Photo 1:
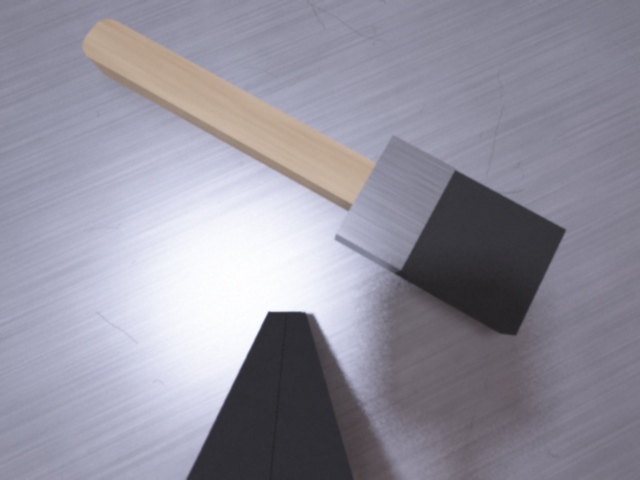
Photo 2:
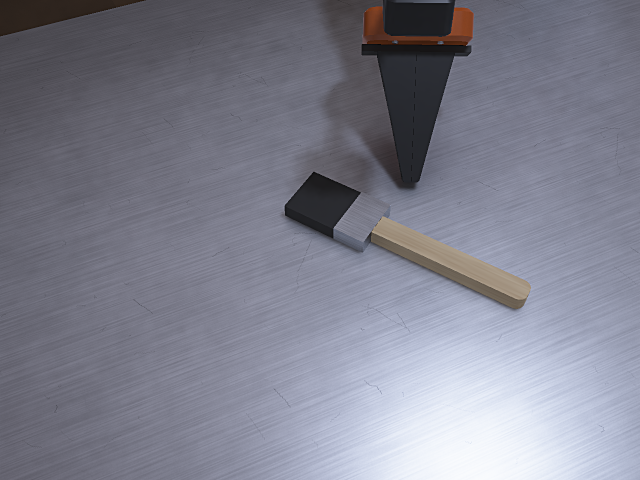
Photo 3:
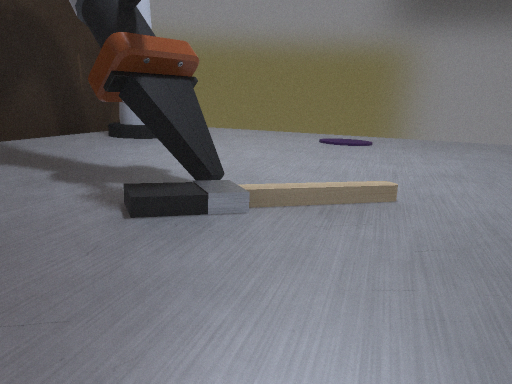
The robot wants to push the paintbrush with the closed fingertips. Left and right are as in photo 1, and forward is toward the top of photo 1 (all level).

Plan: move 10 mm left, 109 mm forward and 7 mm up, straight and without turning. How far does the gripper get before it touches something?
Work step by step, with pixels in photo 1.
Path of the gripper's tip: (287, 323) to (263, 35)
Height above the table: 5 mm to 12 mm
After 53 mm, a finger hits the paintbrush at (288, 168).
Answer: About 53 mm
